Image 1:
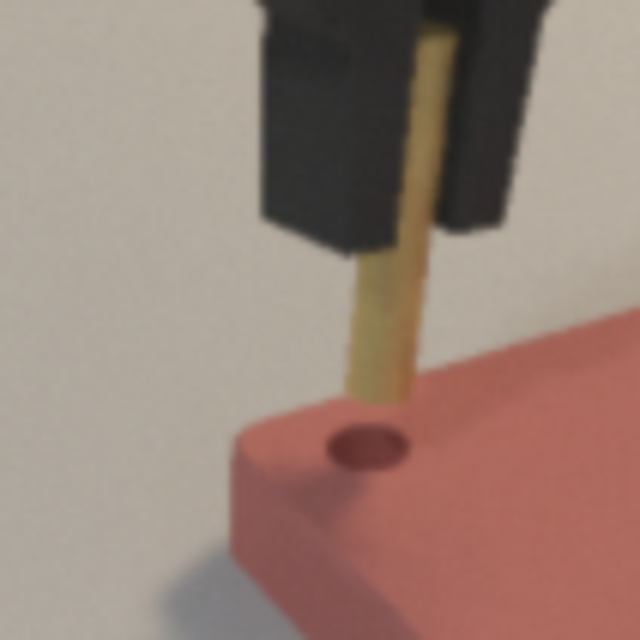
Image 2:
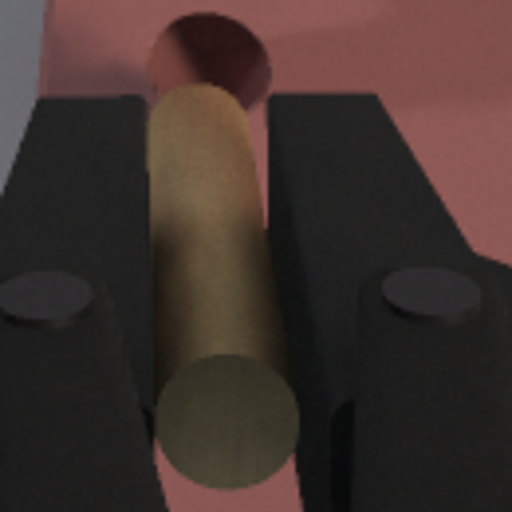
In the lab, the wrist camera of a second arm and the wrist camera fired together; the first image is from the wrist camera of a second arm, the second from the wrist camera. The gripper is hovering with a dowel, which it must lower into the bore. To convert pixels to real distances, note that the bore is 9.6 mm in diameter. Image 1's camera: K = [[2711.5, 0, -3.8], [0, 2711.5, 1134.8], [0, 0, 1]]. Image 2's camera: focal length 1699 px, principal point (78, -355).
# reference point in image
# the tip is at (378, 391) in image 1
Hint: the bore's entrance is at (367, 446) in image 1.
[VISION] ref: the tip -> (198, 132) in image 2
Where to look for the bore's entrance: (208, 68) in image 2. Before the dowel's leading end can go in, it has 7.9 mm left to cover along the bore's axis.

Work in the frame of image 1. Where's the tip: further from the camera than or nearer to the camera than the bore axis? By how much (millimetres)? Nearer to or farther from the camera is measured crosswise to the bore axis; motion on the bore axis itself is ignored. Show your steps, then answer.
Image 1: tip at (378, 391), bore at (367, 446)
Image 2: tip at (198, 132), bore at (208, 68)
Let g be the gap along the axis, d the offset away from image 1's camera, and s the offset to the right in image 1
s ≈ 0.8 mm
In image 1 it looks 6.1 mm out along the axis: 0.84 g + 0.55 d = 6.1
In image 2 it looks 4.9 mm out along the axis: 0.49 g - 0.77 d + 0.41 s = 4.9
Solving: g = 7.9 mm, d = -0.9 mm
Answer: Nearer, 0.9 mm
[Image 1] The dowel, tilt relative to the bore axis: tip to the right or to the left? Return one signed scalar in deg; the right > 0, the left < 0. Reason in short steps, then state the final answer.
Tip at (378, 391)
10 mm back along its center line: (388, 305)
If it were straight, that would be at (385, 312)
The difference has a component of 2.4 px to the right
At about 9.05 px/mm, that's 2.4 / 9.05 = 0.3 mm
Its rear end leans asin(0.3 / 10) = 2° that way, so its tip points to the left
Answer: -2
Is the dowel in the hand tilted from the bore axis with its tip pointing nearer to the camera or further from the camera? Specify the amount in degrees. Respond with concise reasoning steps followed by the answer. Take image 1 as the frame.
If it were straight, the dowel would be seen about 58° from end-on
It's seen about 70° from end-on
Its rear end leans 70 - 58 = 12° further from the camera, so its tip points nearer to the camera
Answer: Nearer, 12°
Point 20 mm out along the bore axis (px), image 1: (379, 291)
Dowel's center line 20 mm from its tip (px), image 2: (210, 255)
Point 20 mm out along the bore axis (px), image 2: (178, 208)
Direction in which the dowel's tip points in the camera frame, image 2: [0.03, -0.12, 0.99]
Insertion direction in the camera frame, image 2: [0.18, -0.25, 0.95]
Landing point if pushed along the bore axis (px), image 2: (208, 81)
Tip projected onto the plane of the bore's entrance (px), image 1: (373, 451)
